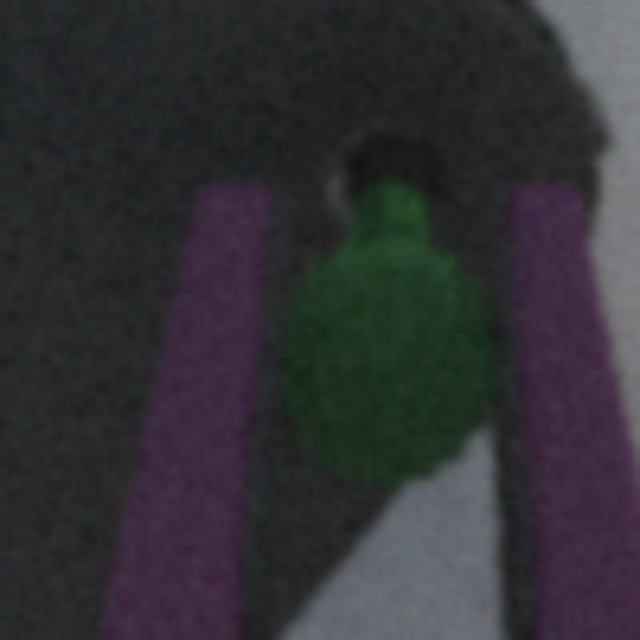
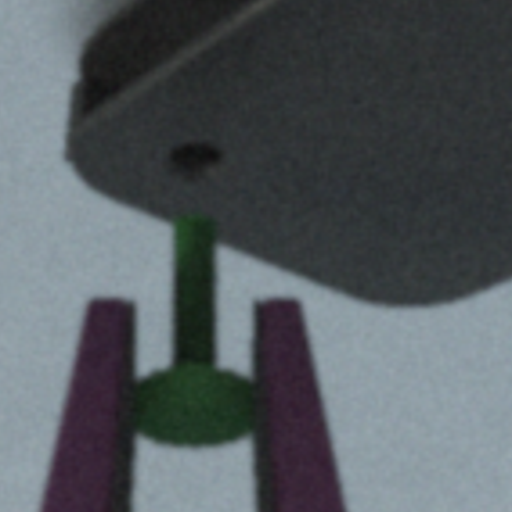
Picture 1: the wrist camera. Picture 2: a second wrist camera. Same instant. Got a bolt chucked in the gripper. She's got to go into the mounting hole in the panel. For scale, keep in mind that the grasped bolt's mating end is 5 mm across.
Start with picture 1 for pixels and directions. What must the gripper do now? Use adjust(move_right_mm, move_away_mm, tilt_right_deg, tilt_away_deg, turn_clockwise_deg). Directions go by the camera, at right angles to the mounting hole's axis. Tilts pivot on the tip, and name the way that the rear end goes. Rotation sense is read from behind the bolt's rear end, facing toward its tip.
adjust(-0.1, 0.3, 0, 0, 0)
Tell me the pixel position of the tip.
(389, 220)
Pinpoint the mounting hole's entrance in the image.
(387, 183)
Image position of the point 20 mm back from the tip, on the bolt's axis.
(388, 365)
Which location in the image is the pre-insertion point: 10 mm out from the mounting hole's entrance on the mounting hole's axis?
(387, 242)
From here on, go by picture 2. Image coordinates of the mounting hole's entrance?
(196, 162)
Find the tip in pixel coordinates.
(194, 223)
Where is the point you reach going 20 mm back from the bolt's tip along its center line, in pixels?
(194, 416)
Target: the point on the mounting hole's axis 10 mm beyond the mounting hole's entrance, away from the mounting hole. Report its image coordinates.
(195, 244)
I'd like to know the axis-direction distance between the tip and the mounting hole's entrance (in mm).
7.3 mm
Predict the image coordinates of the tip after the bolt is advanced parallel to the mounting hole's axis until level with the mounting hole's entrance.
(195, 164)
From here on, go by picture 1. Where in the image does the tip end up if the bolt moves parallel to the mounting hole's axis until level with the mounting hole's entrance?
(389, 178)
